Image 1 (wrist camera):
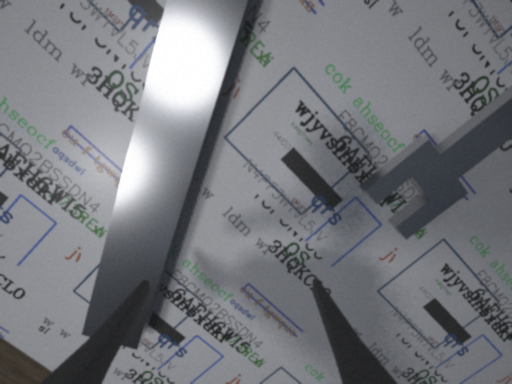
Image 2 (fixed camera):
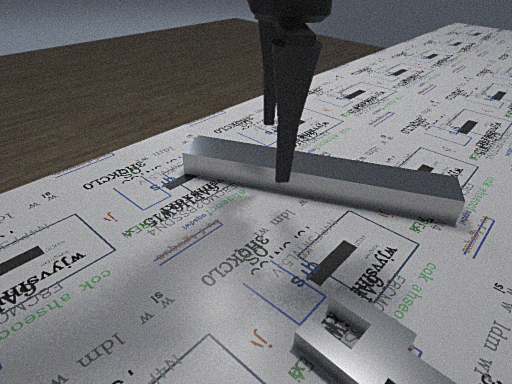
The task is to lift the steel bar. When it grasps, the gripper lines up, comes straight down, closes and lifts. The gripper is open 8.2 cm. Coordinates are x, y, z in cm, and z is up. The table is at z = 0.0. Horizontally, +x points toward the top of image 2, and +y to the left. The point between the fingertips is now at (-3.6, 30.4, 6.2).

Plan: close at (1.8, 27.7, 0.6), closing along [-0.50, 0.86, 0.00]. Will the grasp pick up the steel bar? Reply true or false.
false
